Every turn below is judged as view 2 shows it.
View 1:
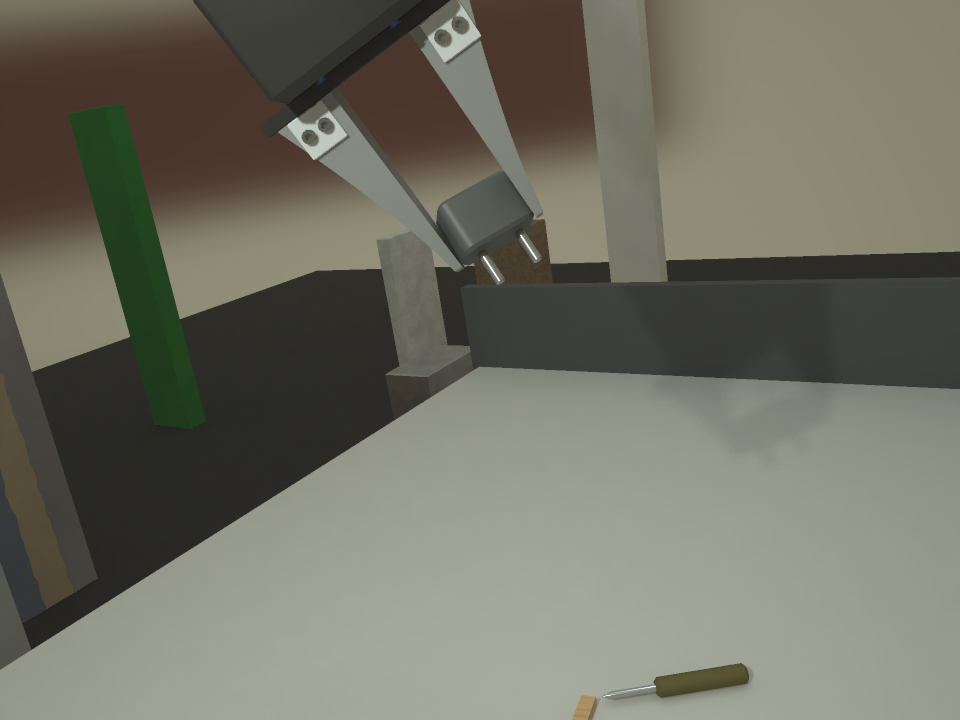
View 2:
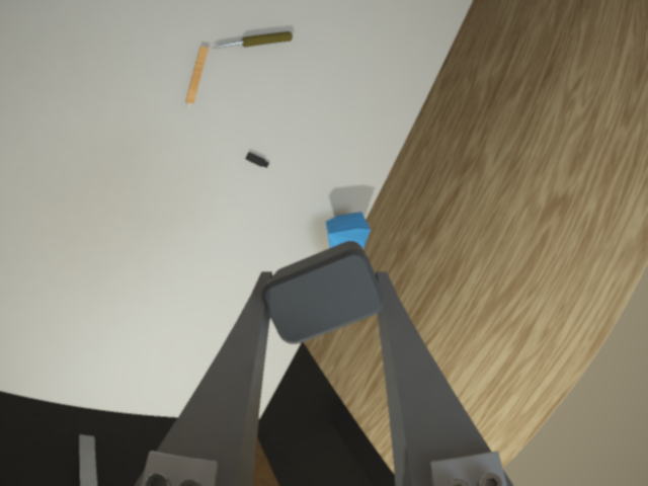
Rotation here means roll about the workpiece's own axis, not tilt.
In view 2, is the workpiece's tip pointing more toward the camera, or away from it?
away
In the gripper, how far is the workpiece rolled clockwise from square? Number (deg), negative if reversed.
-23
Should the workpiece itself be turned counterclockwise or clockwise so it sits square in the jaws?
clockwise
